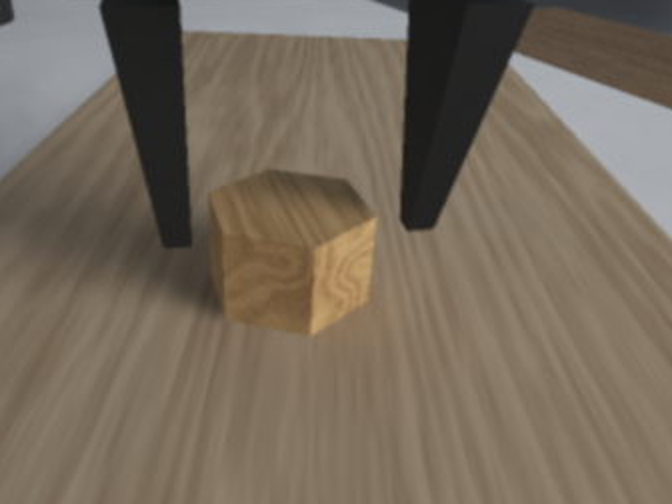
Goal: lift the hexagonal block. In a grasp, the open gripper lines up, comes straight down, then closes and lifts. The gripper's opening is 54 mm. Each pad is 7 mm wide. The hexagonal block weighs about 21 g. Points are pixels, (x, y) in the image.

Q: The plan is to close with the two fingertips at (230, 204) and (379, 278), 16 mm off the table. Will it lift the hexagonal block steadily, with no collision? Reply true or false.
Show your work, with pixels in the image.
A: Way in: clear.
The fingers overlap it by 10 mm from their tips.
Width at the pads: 38 mm
Once gripped, the pads press on it head-on.
Weight: about 21 g
Center of mass: (288, 246), 2 mm horizontally from the middle of where it's gripped
The pads can hold that.
Answer: true
